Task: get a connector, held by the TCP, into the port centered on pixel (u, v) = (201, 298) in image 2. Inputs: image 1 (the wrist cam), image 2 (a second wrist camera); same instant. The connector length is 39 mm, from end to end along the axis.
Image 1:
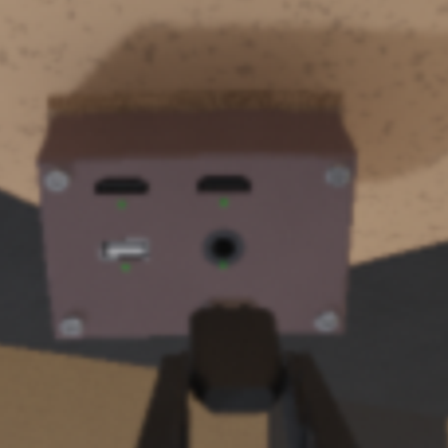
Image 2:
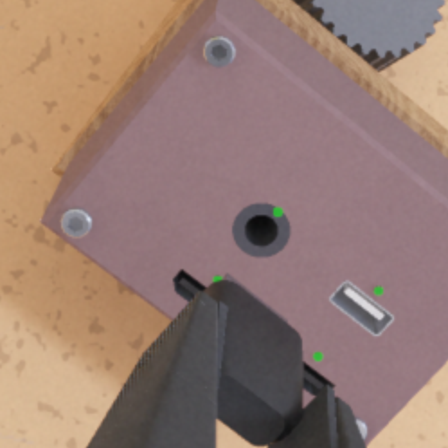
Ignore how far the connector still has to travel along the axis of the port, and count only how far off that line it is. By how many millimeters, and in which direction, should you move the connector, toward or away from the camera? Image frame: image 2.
15.0 mm away from the camera
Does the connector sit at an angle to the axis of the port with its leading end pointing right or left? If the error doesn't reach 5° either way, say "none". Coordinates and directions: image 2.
none
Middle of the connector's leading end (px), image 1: x=230, y=305
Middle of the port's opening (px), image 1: x=223, y=183
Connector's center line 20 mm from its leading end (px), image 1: x=234, y=349
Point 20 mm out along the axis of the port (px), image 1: x=226, y=214
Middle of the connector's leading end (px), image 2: x=249, y=304
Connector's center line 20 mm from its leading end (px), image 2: x=245, y=354
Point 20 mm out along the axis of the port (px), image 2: x=195, y=340
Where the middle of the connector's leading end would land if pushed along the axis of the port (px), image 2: x=254, y=234
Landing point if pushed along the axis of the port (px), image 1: x=224, y=242
